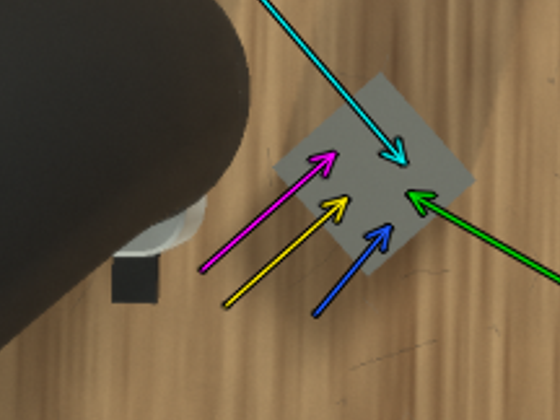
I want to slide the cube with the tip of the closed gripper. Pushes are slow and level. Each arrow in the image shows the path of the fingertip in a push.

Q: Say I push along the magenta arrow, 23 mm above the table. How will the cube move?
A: It slides, and turns clockwise by about 30° (seen from above).
